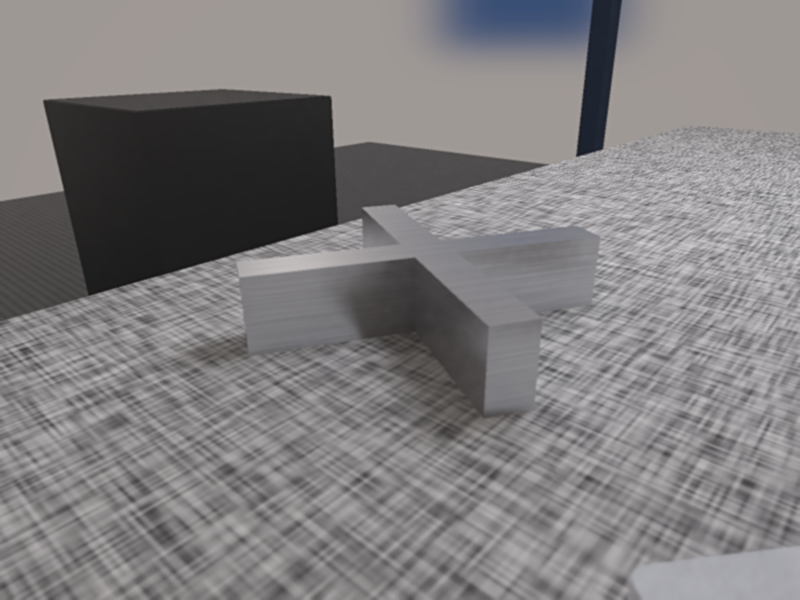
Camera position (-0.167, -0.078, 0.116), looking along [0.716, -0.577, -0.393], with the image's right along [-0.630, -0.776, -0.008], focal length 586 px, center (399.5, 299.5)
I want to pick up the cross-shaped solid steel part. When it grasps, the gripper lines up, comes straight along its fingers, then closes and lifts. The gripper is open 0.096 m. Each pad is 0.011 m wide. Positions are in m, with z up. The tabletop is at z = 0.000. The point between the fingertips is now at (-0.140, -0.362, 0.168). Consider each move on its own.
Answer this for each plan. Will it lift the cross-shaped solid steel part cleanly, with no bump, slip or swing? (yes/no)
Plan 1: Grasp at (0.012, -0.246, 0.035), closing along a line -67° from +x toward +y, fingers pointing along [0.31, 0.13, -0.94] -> no
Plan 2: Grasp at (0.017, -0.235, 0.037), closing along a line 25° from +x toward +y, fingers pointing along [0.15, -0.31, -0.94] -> no
